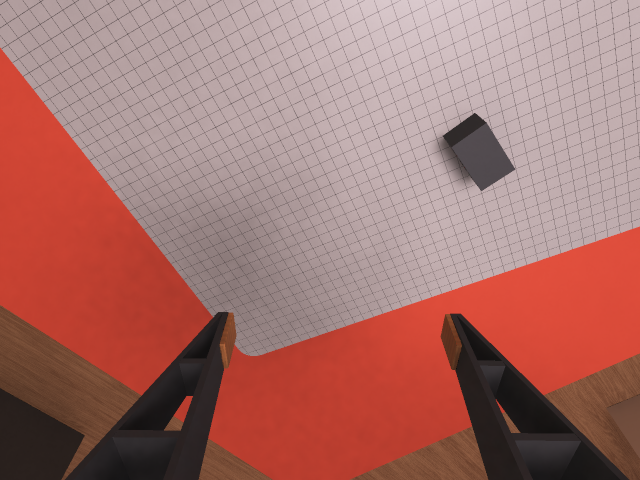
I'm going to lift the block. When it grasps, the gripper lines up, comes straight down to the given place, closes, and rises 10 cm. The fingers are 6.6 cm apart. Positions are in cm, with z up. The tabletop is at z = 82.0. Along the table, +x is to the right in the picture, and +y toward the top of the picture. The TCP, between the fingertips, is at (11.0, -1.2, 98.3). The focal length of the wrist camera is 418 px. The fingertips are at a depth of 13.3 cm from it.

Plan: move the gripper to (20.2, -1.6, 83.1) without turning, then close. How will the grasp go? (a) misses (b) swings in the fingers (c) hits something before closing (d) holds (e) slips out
d

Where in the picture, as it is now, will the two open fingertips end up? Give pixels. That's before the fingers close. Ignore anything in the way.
(423, 163) and (527, 163)

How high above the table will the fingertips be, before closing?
1.1 cm

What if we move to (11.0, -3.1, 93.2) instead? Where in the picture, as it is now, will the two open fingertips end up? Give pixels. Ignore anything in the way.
(260, 275) and (408, 276)
